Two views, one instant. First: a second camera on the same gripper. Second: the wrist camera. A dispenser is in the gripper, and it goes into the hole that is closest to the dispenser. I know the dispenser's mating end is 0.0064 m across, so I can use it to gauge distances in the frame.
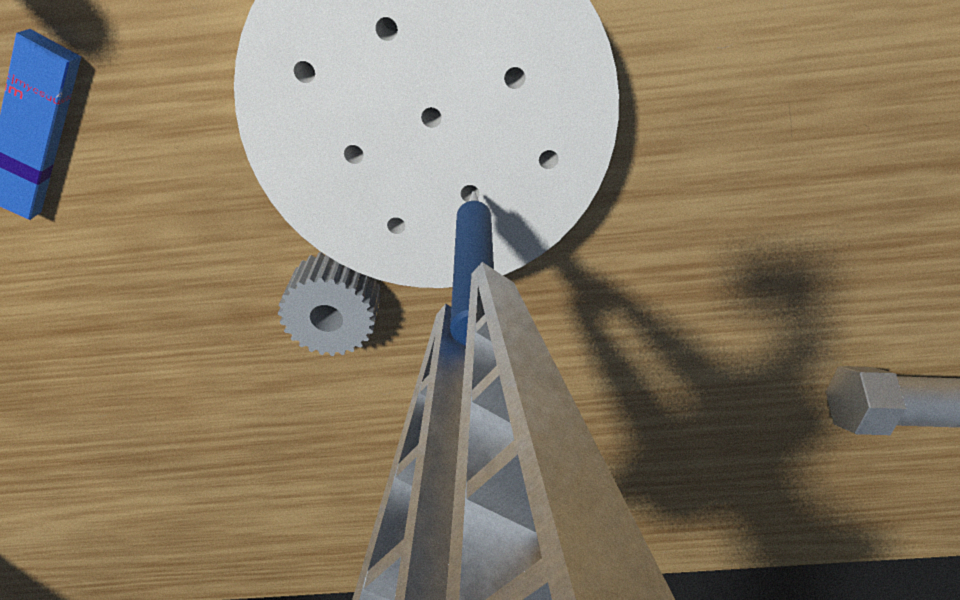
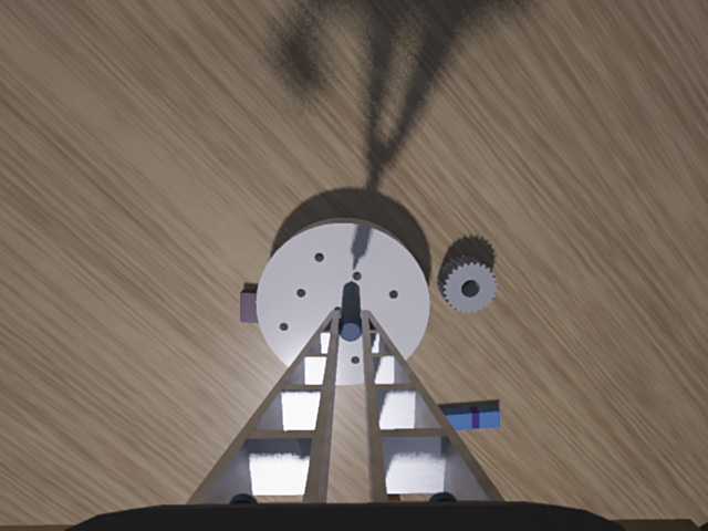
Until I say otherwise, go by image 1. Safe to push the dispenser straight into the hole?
No. Move the dispenser 0.14 cm to the left and 0.38 cm further from the camera. Then slide it straight in.
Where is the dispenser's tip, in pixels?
(473, 192)
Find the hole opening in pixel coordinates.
(470, 193)
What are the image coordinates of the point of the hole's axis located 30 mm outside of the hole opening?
(469, 232)
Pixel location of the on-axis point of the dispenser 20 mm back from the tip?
(473, 218)
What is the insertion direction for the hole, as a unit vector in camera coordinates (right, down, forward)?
[0.00, -0.56, 0.83]
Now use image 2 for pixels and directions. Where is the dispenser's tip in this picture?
(351, 281)
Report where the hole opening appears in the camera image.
(357, 276)
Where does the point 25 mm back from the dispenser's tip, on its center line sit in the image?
(351, 293)
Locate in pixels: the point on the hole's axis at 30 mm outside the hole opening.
(357, 289)
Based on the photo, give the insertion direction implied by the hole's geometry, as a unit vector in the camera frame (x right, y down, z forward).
[0.00, -0.26, 0.97]
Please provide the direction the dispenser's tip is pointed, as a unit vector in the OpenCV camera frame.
[0.00, -0.26, 0.97]
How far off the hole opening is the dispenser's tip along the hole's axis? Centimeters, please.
0.79 cm
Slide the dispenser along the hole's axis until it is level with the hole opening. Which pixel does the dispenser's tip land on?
(351, 277)
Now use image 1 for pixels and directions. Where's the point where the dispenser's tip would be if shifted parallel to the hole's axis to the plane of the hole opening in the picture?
(473, 183)
